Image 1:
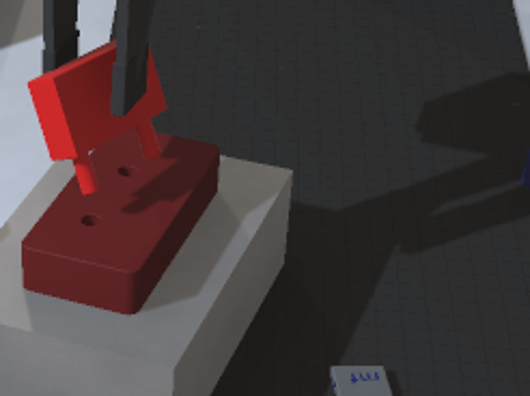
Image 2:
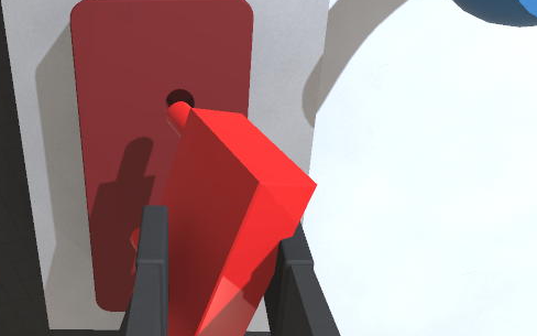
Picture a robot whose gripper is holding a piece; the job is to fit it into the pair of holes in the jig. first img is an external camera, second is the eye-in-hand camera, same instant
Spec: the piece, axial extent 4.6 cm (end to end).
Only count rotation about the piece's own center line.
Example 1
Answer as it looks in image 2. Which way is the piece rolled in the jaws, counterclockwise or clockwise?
Clockwise
